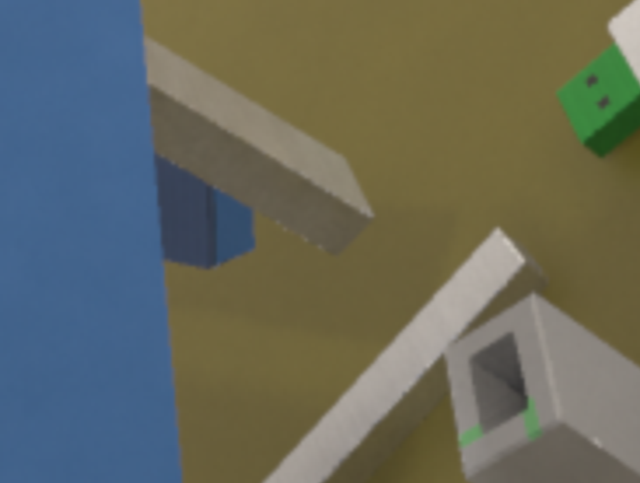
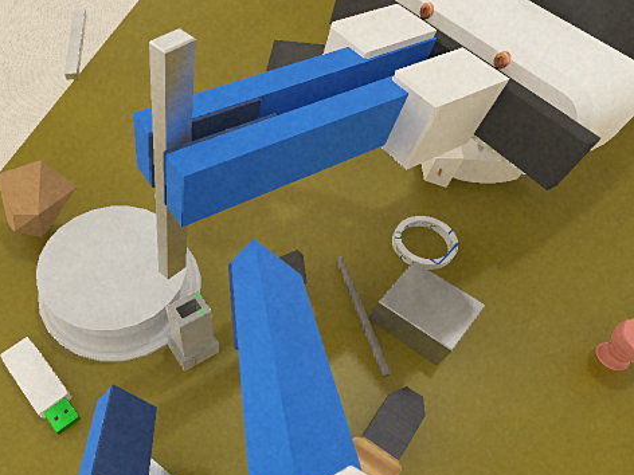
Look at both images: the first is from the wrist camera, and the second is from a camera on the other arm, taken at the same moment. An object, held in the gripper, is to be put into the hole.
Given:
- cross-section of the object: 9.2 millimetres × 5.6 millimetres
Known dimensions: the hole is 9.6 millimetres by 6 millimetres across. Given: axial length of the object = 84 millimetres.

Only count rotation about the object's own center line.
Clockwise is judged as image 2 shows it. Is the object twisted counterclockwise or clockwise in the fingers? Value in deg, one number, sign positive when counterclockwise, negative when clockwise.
13
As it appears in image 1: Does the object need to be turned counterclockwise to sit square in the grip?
No
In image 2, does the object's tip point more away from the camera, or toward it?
Away
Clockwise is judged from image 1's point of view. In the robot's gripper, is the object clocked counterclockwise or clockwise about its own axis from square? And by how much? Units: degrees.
Counterclockwise, 13°
